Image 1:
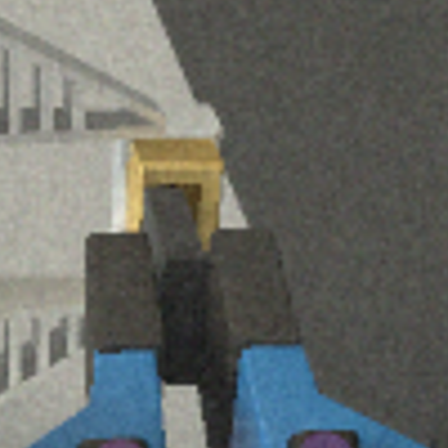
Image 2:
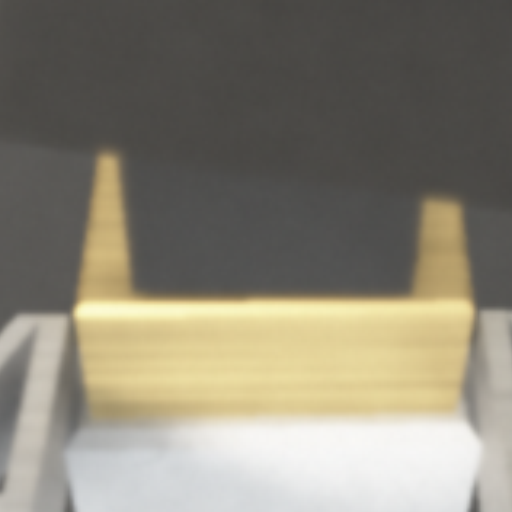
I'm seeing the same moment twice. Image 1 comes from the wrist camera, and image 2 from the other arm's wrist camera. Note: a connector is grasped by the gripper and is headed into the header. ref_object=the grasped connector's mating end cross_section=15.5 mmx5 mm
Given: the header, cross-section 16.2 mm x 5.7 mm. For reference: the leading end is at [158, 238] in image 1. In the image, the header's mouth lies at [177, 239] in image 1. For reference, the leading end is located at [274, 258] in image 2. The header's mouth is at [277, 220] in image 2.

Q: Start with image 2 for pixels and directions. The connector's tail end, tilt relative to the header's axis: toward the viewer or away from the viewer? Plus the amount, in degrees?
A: 0°
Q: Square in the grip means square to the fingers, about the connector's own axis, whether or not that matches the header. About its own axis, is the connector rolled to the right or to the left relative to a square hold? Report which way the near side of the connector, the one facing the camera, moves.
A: Left
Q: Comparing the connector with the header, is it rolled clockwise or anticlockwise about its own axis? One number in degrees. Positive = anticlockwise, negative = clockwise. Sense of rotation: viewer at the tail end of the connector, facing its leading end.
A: -1
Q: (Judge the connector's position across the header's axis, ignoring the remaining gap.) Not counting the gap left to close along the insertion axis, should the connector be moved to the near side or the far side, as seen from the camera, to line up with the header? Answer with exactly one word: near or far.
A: far
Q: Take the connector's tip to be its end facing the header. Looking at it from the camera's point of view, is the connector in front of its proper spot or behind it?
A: front
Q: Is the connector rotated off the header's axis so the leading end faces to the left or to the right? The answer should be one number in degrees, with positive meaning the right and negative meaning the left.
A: 0
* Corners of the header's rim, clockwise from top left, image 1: [159, 184], [201, 184], [194, 292], [154, 292]
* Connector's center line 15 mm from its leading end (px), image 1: [171, 283]
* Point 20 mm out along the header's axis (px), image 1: [197, 300]
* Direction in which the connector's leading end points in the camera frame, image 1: [-0.04, -0.44, 0.90]
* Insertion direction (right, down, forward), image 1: [-0.04, -0.44, 0.90]
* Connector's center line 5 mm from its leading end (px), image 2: [274, 204]
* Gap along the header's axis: 0.2 mm
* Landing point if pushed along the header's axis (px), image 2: [274, 259]
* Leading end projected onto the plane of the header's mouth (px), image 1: [158, 238]
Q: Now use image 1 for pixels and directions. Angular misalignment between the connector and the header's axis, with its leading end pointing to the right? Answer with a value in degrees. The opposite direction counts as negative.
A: 0
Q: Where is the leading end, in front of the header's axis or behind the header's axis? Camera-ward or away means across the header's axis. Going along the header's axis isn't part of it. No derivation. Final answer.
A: In front
